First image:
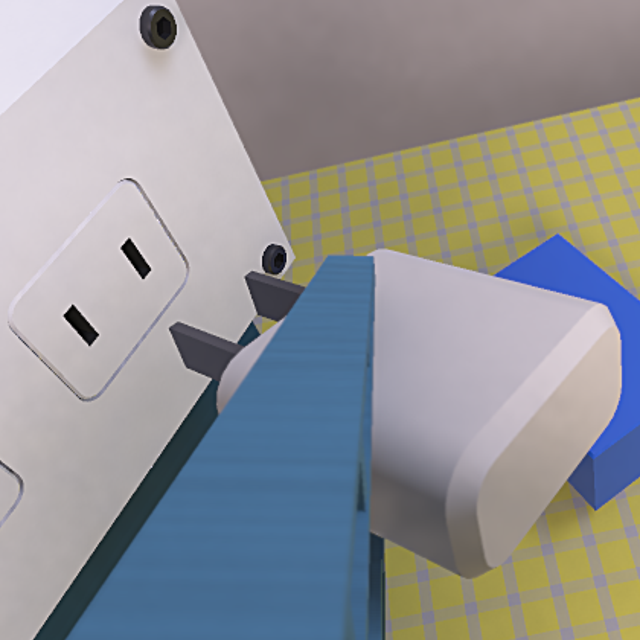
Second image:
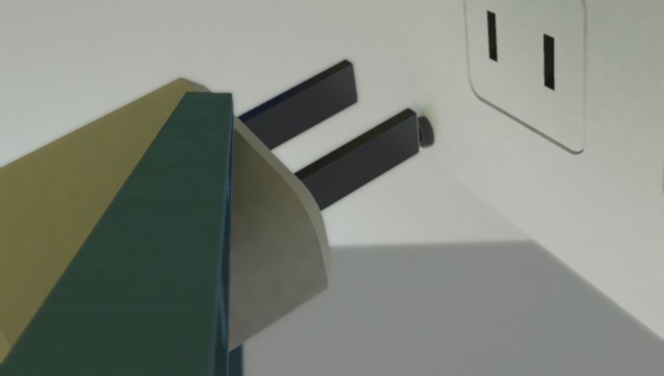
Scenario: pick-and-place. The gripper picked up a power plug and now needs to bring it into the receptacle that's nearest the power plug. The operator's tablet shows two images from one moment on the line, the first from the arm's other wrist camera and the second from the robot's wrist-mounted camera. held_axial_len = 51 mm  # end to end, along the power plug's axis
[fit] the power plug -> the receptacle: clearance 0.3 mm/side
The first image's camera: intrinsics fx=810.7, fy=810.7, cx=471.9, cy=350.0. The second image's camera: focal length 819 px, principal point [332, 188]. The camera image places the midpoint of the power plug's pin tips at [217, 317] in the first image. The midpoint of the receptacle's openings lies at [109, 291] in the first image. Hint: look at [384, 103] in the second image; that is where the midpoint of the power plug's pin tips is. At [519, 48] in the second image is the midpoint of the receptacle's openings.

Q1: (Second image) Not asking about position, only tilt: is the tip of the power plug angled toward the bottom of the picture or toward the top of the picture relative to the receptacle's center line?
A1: up

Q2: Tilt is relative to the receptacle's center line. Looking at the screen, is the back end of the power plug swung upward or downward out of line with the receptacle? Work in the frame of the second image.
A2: downward

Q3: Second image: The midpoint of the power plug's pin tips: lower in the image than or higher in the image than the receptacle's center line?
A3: lower

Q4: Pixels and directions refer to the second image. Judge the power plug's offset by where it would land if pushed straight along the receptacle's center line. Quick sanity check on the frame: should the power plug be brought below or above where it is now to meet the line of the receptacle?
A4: Above

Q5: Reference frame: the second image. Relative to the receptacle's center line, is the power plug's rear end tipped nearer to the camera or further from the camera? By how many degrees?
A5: 4° nearer

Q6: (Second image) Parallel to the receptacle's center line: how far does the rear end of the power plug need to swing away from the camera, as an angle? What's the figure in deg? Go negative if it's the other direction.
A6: 4

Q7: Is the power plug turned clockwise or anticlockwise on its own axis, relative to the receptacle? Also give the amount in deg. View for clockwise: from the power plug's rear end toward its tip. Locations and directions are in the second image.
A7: 15° clockwise
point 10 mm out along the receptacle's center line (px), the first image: [165, 307]
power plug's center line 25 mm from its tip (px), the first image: [360, 368]
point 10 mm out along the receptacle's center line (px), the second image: [451, 69]
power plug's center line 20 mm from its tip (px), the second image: [246, 181]
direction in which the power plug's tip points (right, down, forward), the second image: [0.82, -0.48, 0.32]
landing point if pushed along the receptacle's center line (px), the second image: [520, 61]
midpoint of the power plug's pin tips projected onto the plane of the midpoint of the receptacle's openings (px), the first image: [102, 285]

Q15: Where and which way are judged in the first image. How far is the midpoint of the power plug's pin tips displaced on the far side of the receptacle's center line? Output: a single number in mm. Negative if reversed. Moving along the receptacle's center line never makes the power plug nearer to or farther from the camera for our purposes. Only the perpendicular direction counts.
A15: -1.5
